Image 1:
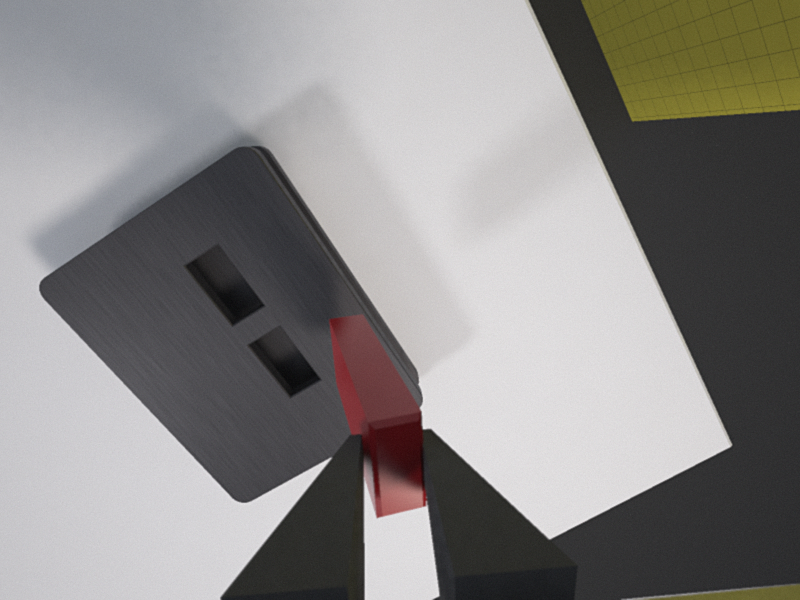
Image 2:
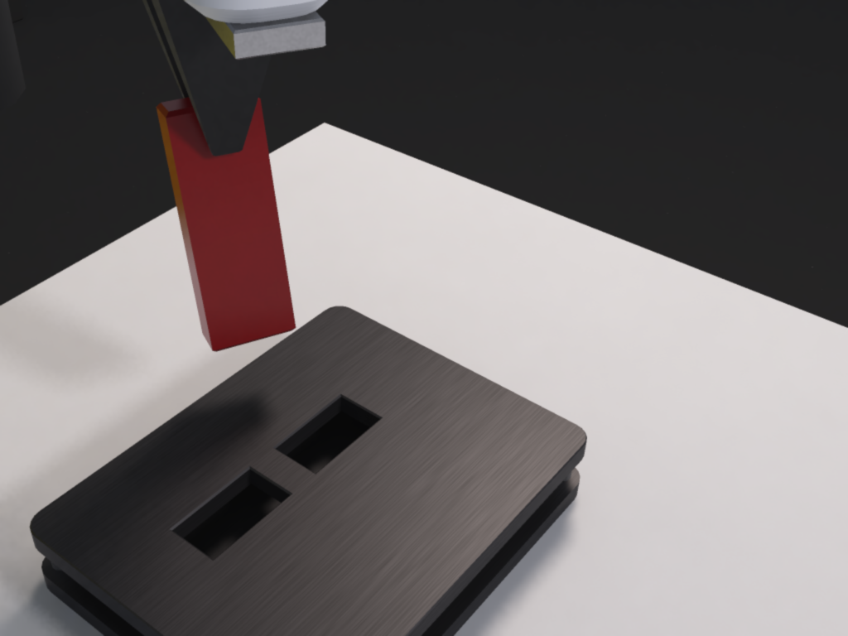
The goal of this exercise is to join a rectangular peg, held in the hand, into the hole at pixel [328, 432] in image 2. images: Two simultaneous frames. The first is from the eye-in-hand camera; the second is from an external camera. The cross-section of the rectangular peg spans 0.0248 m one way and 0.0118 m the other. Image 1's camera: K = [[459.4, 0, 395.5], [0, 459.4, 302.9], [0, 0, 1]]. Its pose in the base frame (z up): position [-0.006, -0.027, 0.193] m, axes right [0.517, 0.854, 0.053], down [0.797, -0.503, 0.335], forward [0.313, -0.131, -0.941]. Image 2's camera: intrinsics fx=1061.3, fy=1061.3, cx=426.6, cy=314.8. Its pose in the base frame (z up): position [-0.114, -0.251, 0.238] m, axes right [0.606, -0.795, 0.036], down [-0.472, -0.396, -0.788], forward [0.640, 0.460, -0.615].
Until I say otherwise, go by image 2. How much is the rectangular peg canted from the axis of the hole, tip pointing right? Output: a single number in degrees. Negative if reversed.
5
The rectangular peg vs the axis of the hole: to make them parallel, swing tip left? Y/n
yes
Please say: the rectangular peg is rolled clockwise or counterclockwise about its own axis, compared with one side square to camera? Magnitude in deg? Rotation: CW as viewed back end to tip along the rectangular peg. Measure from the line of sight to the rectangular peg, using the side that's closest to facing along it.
11 deg counterclockwise
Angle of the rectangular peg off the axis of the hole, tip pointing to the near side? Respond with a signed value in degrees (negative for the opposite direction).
11
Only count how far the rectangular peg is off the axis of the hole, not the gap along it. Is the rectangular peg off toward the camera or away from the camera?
away from the camera
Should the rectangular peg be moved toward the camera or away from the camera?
toward the camera
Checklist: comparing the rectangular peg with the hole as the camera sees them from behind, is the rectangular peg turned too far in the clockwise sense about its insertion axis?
Yes
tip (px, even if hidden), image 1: (348, 348)
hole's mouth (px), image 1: (285, 362)
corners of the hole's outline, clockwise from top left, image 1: (248, 345), (279, 326), (320, 379), (290, 397)
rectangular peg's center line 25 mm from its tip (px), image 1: (361, 378)
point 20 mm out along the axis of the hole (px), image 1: (275, 388)
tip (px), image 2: (249, 334)
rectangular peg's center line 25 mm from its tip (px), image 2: (235, 256)
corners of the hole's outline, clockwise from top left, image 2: (275, 447), (340, 395), (380, 417), (315, 472)
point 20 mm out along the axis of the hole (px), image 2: (327, 380)
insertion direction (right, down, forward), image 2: [-0.04, 0.79, 0.61]
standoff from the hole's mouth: 19.4 mm
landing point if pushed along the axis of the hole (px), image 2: (254, 384)
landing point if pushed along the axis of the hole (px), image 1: (351, 327)
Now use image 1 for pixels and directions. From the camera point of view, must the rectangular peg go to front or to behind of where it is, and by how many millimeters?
To behind, 22.0 mm
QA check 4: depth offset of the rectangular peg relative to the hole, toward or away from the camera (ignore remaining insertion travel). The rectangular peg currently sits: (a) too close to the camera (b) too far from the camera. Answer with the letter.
a
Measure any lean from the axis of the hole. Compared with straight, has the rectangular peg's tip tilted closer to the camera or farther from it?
Farther from the camera.
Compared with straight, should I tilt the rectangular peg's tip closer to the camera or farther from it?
Closer to the camera.
